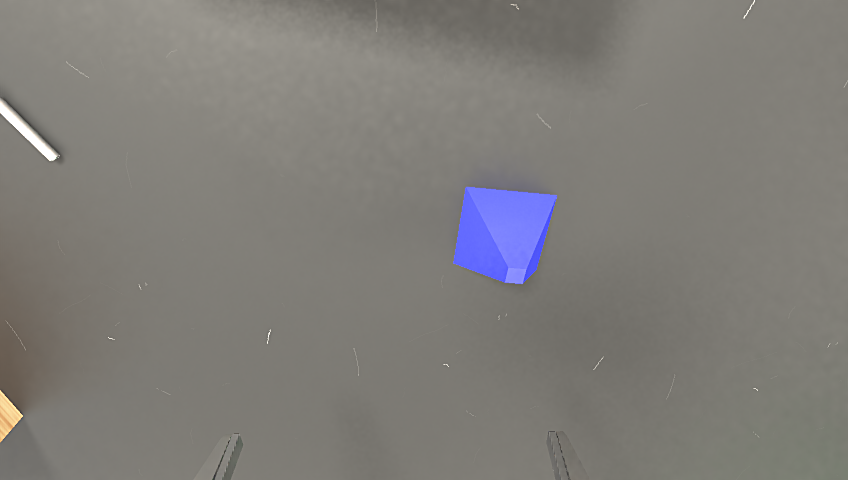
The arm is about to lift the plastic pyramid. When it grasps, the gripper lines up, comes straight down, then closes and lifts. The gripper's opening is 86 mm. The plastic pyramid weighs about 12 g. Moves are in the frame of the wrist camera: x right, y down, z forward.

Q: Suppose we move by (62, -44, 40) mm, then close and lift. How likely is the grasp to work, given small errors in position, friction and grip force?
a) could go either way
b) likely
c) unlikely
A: b
